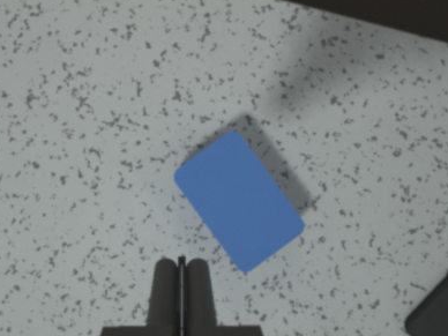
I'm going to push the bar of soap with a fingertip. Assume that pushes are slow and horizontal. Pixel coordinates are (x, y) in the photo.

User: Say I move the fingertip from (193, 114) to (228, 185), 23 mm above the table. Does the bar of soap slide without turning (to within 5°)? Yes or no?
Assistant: Yes

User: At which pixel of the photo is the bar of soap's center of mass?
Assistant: (236, 200)

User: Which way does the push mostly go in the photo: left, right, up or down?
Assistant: down
